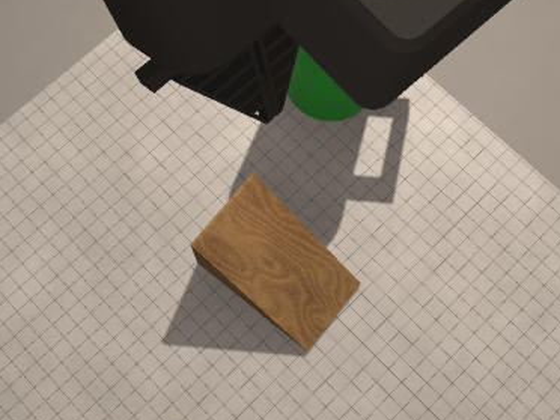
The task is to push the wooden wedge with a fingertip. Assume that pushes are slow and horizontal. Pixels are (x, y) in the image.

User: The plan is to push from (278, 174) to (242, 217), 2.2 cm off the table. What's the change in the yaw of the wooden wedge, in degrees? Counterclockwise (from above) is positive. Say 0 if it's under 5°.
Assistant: 29
